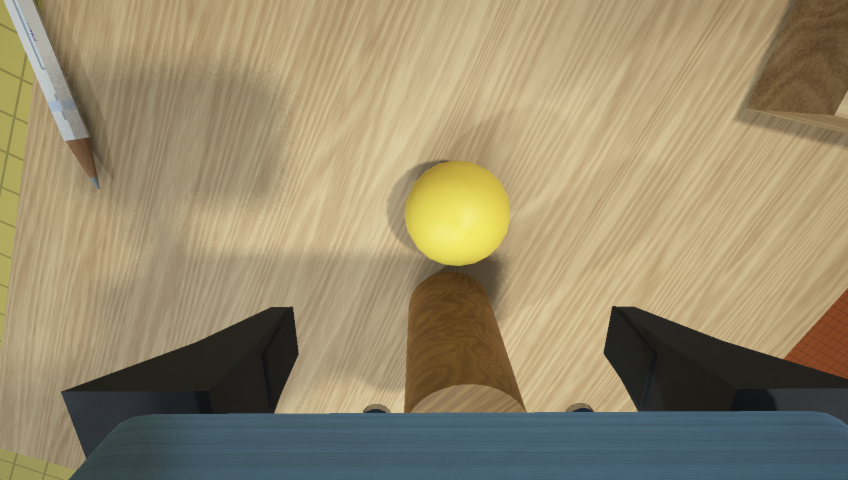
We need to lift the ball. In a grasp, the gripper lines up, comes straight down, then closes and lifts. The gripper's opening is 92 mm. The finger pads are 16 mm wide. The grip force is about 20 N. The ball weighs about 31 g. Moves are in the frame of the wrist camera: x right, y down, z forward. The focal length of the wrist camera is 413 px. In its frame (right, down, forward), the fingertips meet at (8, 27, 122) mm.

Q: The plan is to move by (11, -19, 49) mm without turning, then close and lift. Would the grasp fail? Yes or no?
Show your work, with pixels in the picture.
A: Open fingertips: (359, 258) and (582, 258)
Their height above the table: 42 mm
Way in: clear.
The fingers overlap it by 3 mm from their tips.
They meet a corner or a slope.
That's too steep for friction to hold.
Answer: Yes
